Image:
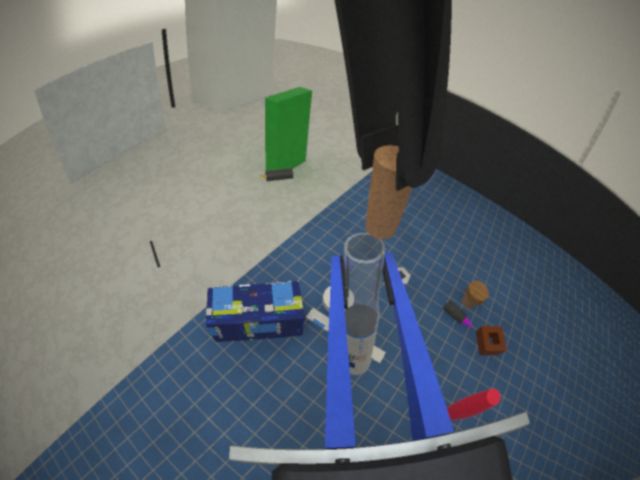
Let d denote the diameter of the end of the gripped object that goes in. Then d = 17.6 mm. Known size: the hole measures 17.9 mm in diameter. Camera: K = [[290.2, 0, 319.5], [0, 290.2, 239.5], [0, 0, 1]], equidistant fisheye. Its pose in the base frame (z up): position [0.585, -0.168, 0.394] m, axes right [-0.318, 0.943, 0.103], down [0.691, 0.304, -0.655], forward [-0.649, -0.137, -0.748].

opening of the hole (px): (364, 246)
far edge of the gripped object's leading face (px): (381, 216)
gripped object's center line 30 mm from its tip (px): (392, 179)
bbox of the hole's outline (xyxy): [347, 234, 382, 260]
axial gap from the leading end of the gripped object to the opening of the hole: 8 mm
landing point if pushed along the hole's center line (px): (379, 239)

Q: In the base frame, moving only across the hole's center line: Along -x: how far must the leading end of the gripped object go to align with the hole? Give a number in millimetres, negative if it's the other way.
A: -7

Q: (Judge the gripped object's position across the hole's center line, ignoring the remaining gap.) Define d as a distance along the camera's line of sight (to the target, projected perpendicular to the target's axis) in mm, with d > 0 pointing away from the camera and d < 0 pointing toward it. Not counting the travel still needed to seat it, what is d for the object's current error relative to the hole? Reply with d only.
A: 6

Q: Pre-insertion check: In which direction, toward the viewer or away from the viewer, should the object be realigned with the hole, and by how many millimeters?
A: Toward the viewer, 6 mm

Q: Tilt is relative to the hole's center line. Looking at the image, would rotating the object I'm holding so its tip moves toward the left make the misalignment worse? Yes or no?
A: Yes

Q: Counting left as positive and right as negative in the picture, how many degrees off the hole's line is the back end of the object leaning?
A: -6°

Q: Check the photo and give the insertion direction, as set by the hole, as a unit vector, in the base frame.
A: [0.00, 0.19, -0.98]

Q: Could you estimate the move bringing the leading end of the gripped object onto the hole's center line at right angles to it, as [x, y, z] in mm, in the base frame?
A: [7.1, -6.2, -1.2]

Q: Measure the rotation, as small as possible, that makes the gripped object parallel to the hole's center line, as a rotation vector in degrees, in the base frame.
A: [7, -3, -1]

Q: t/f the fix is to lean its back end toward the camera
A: false
